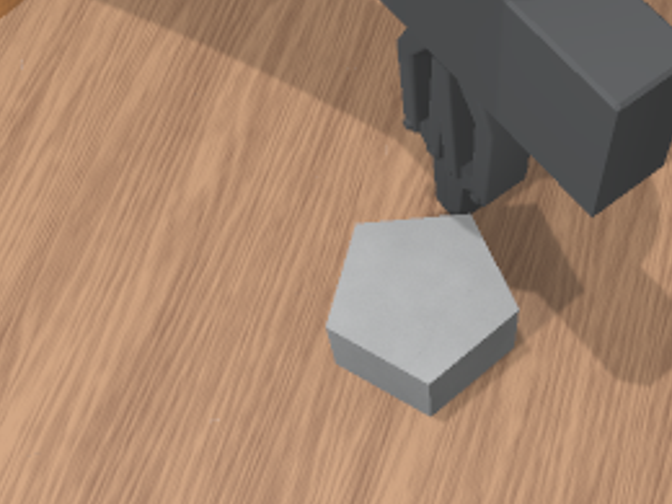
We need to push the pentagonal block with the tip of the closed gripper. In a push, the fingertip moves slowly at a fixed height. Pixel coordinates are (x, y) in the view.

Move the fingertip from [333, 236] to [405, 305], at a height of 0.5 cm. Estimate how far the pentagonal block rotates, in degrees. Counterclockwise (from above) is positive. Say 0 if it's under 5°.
0
